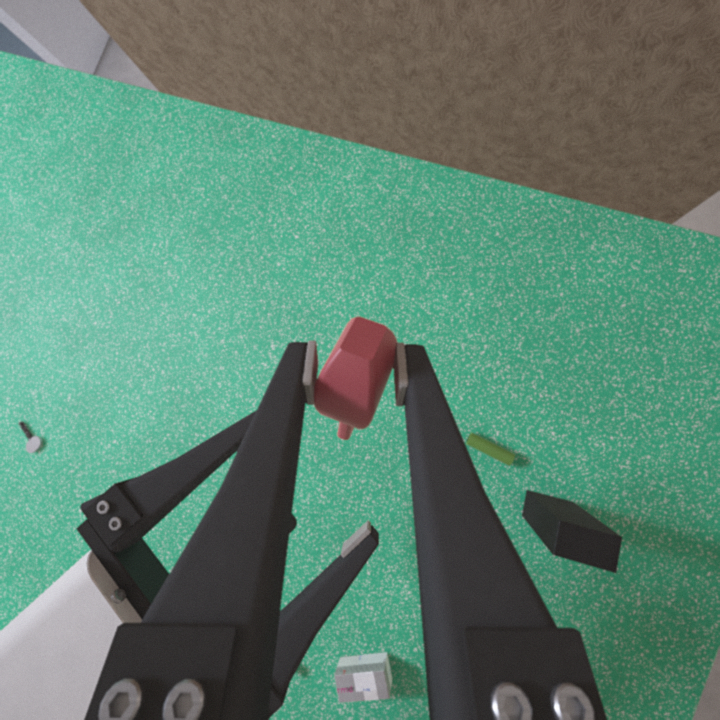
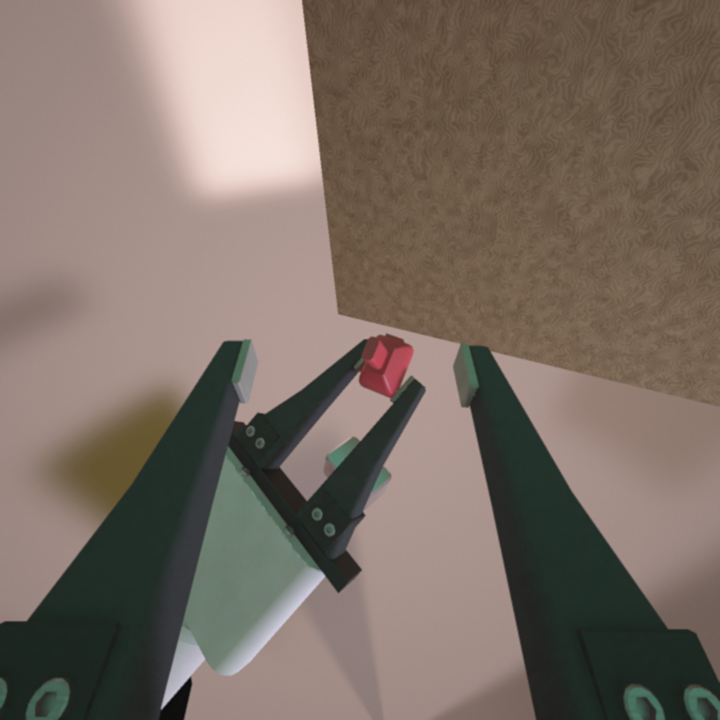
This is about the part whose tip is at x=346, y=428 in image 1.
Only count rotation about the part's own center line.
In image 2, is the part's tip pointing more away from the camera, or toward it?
Toward
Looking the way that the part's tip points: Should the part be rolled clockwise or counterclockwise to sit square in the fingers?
Counterclockwise
